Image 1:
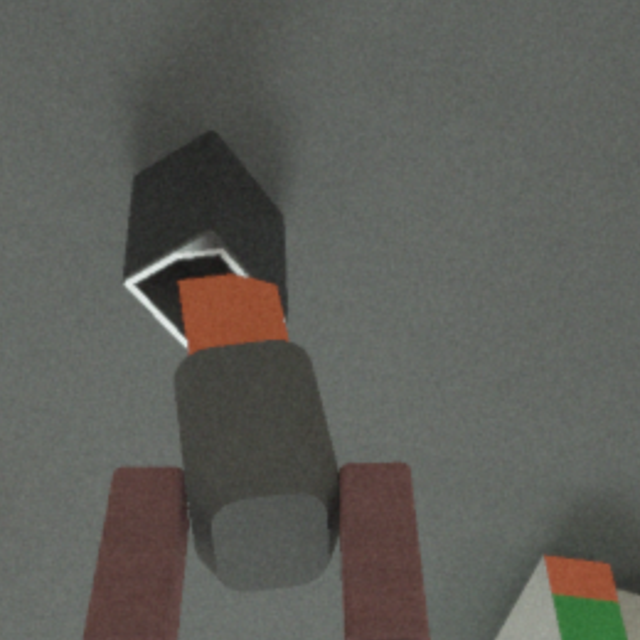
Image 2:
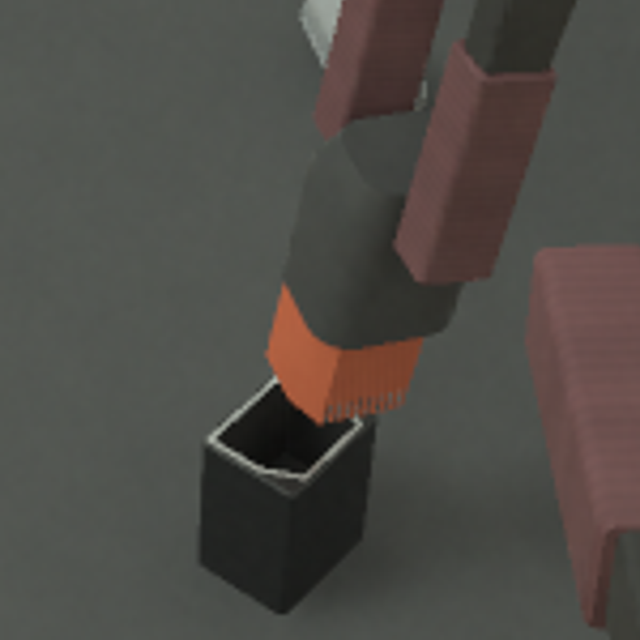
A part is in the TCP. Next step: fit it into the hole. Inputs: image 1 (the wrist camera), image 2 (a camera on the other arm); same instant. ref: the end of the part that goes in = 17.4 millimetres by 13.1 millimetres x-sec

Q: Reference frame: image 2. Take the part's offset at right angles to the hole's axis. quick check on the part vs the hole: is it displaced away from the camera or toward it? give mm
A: toward the camera, 1.6 mm
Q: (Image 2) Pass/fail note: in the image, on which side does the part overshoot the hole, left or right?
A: Right
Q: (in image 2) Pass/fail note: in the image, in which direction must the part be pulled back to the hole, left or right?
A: Left
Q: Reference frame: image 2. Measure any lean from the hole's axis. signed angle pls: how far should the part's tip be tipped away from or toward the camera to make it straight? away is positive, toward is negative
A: -4°
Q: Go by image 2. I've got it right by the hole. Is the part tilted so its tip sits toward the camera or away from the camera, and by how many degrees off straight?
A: Tip away from the camera, 4°
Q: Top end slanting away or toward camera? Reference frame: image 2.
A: toward
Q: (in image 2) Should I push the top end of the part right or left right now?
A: Left
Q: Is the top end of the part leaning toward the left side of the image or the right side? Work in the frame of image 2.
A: Right side
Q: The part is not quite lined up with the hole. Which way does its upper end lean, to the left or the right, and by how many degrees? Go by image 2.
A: To the right, 7°
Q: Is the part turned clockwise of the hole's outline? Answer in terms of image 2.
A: Yes.
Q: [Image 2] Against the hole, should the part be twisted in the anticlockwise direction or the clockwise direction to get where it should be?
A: anticlockwise
